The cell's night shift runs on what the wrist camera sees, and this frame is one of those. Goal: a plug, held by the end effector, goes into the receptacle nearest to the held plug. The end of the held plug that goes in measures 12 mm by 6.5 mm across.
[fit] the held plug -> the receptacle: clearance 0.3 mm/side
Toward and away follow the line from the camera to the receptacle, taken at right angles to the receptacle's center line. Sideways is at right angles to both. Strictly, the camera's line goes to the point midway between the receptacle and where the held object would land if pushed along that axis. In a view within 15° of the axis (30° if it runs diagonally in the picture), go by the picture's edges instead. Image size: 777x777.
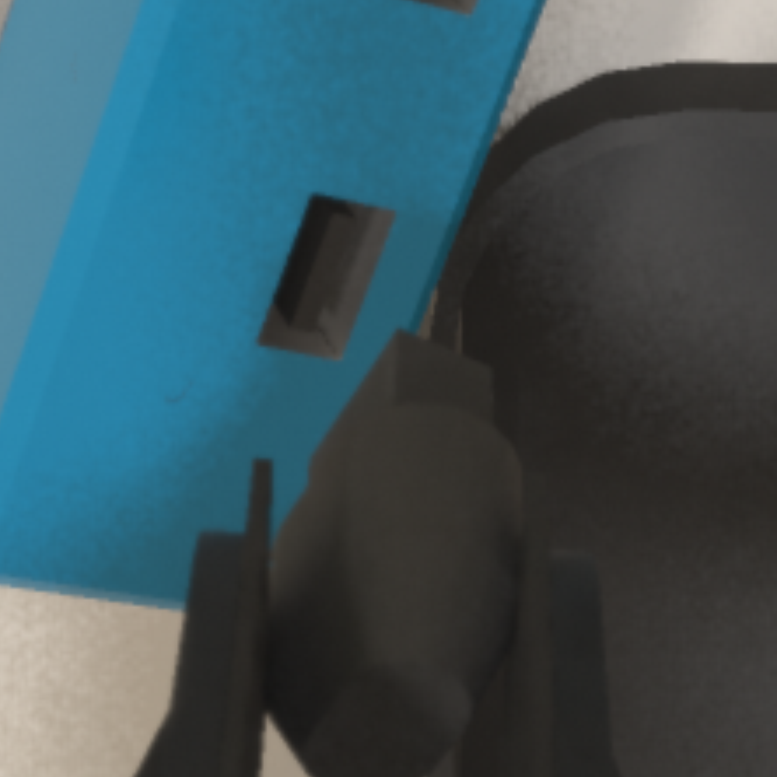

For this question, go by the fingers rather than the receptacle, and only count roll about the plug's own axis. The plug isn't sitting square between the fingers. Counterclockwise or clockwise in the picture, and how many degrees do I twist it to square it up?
Counterclockwise, 25°
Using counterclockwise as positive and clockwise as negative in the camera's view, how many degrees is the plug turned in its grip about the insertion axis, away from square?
-25°
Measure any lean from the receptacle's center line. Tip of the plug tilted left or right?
Right
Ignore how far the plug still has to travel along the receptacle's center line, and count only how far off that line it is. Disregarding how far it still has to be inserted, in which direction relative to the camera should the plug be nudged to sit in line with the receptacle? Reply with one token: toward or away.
away
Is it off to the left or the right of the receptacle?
left
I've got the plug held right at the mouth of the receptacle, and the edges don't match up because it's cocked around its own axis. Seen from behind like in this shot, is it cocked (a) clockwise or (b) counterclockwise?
a
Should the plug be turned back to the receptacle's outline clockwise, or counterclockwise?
counterclockwise
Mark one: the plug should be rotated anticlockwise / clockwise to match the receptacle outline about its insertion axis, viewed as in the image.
anticlockwise
